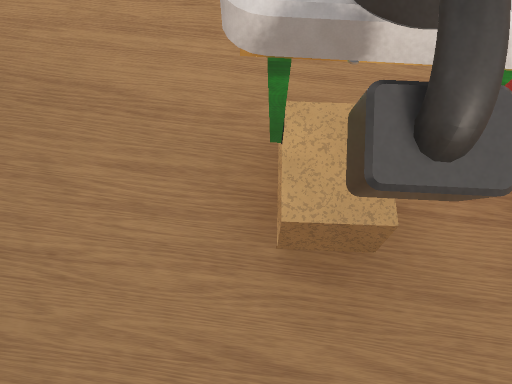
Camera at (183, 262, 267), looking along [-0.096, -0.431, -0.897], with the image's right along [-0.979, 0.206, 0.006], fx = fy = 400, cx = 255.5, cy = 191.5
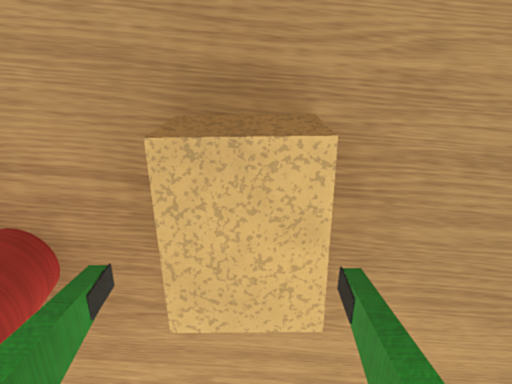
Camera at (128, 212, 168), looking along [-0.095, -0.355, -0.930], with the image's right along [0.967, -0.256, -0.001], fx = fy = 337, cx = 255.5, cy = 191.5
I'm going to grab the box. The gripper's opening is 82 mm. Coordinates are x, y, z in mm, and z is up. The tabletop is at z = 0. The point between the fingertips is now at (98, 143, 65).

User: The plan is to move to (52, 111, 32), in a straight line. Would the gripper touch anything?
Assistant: Yes.

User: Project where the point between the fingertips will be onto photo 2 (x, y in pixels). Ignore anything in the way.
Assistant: (161, 308)

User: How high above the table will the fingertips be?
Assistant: 32 mm

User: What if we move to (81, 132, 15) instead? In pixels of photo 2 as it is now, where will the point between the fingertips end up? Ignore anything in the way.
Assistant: (208, 243)

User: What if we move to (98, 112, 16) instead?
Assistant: (250, 268)

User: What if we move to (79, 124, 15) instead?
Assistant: (208, 256)

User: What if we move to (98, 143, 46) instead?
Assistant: (229, 248)

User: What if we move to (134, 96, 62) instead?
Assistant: (341, 346)

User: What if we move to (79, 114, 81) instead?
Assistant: (192, 380)

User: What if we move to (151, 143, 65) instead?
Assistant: (369, 243)
